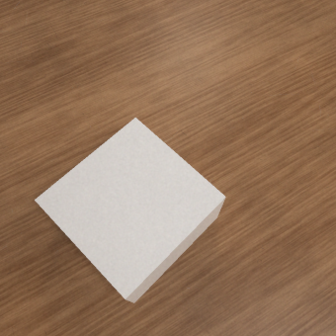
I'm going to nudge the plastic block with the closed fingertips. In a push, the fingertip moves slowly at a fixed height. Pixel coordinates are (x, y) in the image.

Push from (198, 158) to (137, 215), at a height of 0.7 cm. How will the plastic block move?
It slides along with almost no turn.
